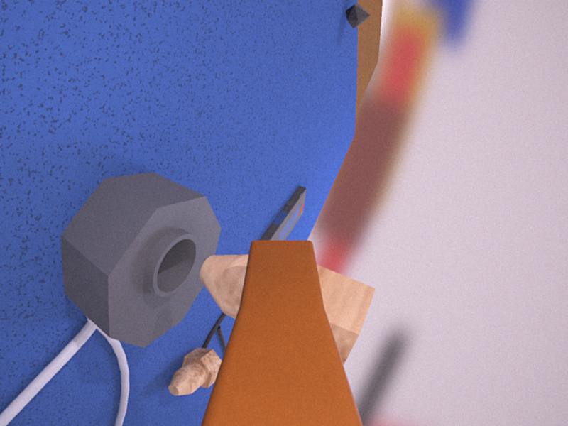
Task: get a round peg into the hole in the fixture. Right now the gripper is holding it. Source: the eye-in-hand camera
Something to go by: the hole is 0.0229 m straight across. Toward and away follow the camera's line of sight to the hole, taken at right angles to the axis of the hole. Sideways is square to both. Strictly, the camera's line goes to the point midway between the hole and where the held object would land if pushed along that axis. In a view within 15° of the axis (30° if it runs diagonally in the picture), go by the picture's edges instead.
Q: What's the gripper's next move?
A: Move the round peg 5.1 mm toward the bottom of the picture and 3.7 mm further from the camera. Then slide it straight in.

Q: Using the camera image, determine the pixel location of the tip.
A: [208, 268]

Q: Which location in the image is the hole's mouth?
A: [177, 266]

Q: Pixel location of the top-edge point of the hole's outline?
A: [192, 240]

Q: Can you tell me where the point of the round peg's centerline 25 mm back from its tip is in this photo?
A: [270, 299]

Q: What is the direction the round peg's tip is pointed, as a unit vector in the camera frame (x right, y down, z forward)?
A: [-0.89, -0.34, 0.31]

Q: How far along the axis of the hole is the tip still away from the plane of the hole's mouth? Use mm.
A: 13.3 mm

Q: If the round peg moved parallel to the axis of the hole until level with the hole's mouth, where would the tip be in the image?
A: [180, 252]

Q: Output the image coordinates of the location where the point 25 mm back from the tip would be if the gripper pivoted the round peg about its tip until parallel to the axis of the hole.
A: [270, 301]

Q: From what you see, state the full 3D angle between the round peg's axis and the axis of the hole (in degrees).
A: 2.1
